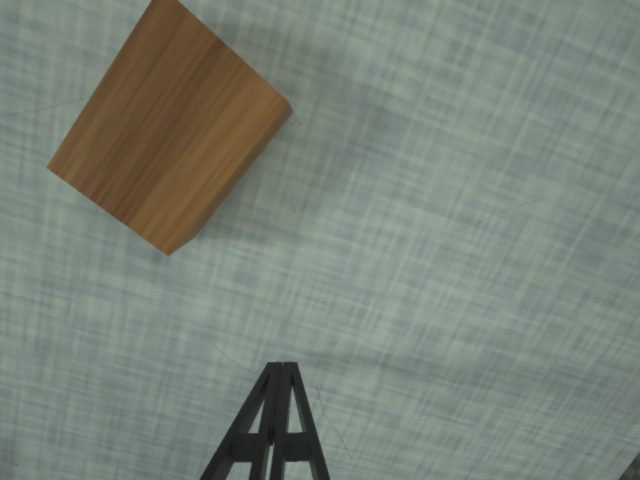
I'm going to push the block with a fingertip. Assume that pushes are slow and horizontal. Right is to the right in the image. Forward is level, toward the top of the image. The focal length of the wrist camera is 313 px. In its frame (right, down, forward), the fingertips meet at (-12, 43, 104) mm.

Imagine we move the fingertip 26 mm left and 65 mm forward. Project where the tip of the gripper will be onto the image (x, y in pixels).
(178, 168)

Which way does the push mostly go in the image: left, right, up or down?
up

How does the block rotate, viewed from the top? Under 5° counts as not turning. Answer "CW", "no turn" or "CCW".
CW
